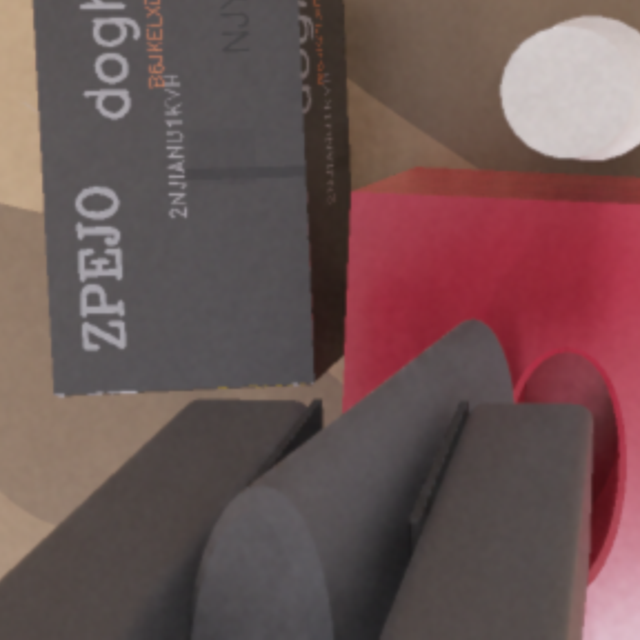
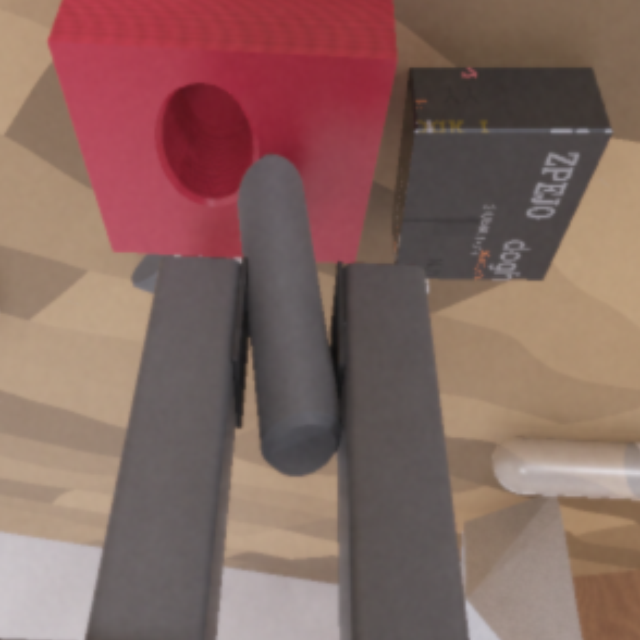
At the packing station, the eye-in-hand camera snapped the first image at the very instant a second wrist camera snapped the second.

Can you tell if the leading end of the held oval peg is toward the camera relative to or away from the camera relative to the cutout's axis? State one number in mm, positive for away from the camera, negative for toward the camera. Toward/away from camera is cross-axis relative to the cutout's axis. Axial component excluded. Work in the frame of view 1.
-5

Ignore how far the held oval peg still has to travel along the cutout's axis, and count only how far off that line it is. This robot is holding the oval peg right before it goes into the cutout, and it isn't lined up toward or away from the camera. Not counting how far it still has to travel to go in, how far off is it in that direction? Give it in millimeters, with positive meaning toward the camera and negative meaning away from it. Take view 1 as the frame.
+5 mm

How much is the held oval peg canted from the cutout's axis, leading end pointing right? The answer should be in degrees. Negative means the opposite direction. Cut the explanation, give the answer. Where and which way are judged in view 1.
+9

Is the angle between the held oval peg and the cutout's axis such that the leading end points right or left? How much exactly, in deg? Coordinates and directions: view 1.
Right, 9 deg

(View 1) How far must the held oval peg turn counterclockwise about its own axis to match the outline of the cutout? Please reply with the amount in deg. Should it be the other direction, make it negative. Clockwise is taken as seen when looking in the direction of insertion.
-1

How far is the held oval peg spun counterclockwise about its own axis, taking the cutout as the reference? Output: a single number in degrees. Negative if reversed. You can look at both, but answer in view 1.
+1

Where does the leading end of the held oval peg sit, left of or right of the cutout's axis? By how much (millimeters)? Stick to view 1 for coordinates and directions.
Left, 13 mm

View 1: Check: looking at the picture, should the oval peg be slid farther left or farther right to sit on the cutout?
Farther right
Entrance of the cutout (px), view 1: (560, 475)
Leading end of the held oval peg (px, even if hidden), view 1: (473, 428)
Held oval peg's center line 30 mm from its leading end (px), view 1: (344, 580)
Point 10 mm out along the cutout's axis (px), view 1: (552, 518)
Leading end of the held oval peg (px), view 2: (270, 198)
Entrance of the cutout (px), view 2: (207, 151)
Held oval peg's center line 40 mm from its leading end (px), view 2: (300, 434)
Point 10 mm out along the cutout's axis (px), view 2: (200, 200)
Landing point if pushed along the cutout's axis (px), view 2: (271, 180)
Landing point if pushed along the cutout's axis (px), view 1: (479, 415)
